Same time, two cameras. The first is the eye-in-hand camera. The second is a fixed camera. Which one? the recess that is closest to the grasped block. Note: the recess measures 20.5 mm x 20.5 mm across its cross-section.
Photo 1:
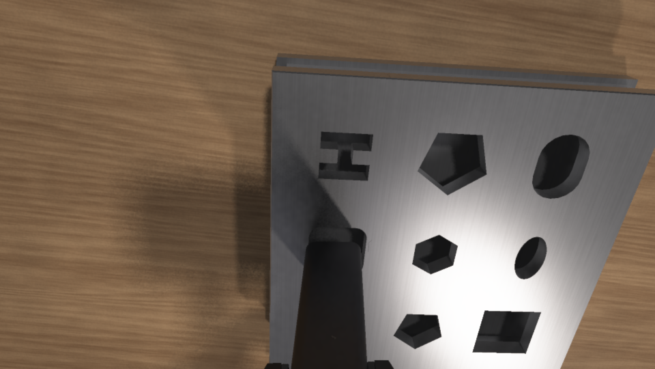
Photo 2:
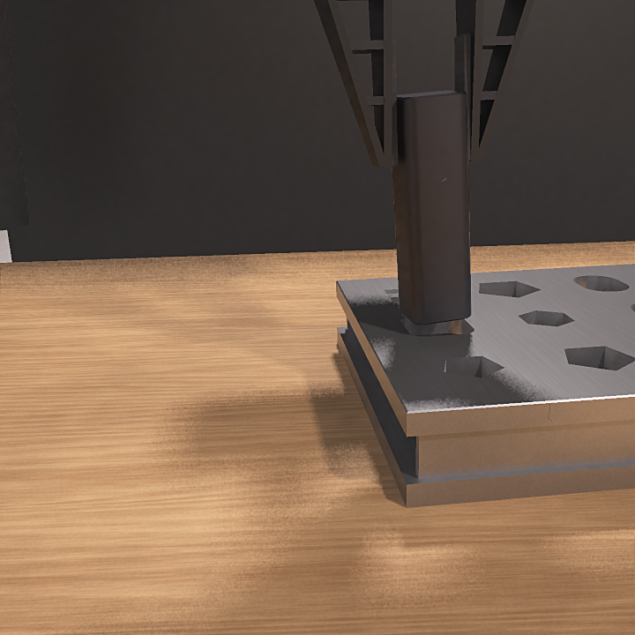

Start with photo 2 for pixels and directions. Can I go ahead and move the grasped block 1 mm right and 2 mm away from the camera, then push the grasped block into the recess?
Not yet. Tilt the grasped block's rear end 3° right, pivoting on its tip. Turn it 5° clockwise, as seen from its rear end. Then make that move, and guide it straight in.
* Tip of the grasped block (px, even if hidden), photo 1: (333, 263)
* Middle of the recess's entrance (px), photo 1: (336, 251)
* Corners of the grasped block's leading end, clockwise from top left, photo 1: (306, 241), (359, 242), (358, 283), (308, 283)
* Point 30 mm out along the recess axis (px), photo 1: (340, 310)
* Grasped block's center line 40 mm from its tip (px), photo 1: (330, 354)
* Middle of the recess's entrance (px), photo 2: (436, 325)
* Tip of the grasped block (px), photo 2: (434, 313)
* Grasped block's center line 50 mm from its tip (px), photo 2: (428, 151)
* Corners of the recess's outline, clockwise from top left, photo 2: (398, 317), (459, 313), (478, 333), (412, 337)
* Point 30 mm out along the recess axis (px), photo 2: (438, 231)
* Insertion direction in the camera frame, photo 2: [0.03, 0.95, 0.30]
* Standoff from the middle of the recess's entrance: 5 mm
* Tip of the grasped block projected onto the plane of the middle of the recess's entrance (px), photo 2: (434, 327)
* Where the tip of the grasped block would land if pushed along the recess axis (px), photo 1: (333, 255)
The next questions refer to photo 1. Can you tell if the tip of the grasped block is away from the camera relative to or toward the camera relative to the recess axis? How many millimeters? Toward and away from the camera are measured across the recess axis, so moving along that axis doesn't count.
Away, 2 mm
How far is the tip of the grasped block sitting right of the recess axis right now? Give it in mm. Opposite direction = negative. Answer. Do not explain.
-1
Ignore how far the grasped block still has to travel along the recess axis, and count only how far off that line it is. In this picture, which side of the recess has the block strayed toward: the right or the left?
It has strayed toward the left.
